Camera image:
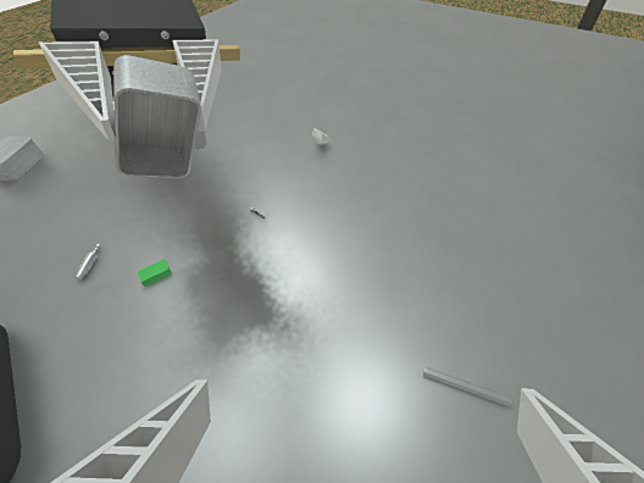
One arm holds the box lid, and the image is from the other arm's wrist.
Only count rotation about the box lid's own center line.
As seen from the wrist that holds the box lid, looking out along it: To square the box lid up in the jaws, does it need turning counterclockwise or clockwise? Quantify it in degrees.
Clockwise, 14.4 degrees
